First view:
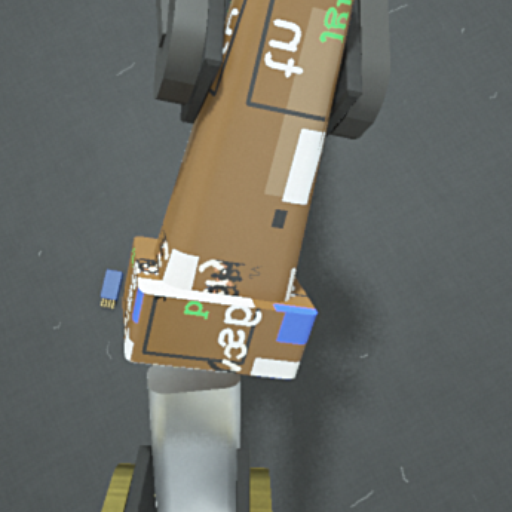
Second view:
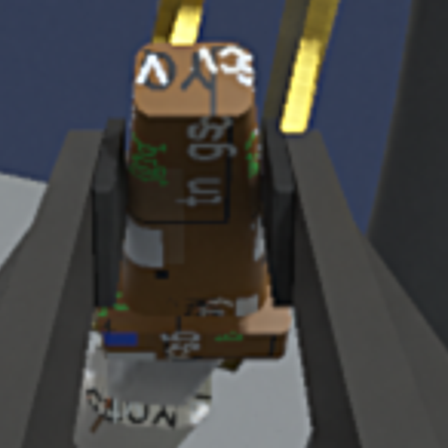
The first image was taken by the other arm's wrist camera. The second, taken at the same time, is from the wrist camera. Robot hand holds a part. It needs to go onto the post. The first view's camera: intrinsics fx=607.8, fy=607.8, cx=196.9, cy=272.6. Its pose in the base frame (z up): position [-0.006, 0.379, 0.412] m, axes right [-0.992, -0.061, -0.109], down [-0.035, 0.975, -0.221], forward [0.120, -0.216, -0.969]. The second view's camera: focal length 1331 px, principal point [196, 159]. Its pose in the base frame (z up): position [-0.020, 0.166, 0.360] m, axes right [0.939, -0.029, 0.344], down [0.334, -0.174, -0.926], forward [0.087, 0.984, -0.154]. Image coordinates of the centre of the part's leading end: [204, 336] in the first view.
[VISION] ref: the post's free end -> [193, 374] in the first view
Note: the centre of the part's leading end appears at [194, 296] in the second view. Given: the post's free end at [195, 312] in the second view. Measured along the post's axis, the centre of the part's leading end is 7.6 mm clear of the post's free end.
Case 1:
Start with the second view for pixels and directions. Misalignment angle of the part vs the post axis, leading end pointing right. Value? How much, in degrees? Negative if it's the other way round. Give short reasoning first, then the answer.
Leading end at [194, 296]
50 mm back along its center line: [193, 143]
If it were straight, that would be at [291, 149]
The difference has a component of 94.6 px left
At about 7.85 px/mm, that's 94.6 / 7.85 = 12.1 mm
Its back end leans asin(12.1 / 50) = 14° that way, so its leading end points right
Final answer: 14
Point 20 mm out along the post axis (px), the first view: [190, 273]
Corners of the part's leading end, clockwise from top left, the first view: [121, 296], [266, 315], [296, 381], [125, 362]
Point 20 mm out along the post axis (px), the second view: [228, 265]
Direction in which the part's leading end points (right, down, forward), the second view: [0.00, 0.47, 0.88]
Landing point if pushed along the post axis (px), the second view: [183, 314]
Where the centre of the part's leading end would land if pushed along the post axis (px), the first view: [204, 372]
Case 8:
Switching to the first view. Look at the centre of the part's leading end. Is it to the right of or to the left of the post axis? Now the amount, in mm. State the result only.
2.0 mm right
